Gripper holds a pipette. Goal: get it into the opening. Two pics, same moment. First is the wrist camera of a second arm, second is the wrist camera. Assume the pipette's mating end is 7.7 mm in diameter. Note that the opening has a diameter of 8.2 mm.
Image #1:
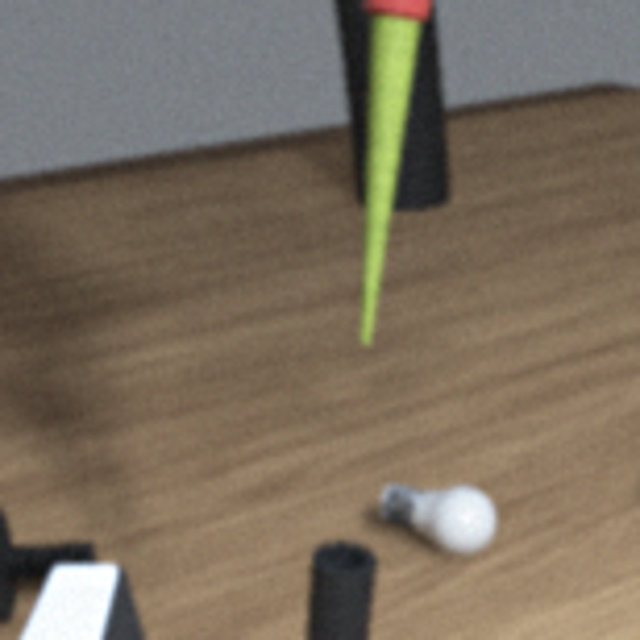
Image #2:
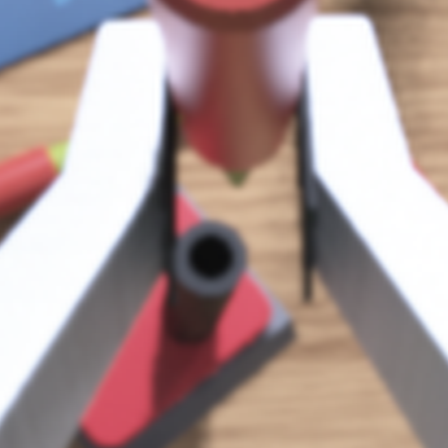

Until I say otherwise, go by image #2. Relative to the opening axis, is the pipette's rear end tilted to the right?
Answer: No
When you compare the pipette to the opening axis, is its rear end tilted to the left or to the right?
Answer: Left
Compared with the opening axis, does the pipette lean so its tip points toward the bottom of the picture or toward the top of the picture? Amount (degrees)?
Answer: Up, 9°
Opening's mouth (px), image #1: [344, 558]
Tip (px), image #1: [365, 343]
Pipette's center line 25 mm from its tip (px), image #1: [379, 194]
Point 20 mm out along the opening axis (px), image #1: [353, 466]
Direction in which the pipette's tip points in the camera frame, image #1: [-0.13, 0.92, 0.38]
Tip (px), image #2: [237, 183]
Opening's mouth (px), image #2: [210, 256]
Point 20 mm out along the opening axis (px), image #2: [221, 227]
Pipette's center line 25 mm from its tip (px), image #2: [237, 158]
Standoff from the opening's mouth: 44.2 mm
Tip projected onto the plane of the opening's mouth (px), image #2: [210, 257]
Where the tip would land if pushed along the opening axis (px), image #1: [344, 558]
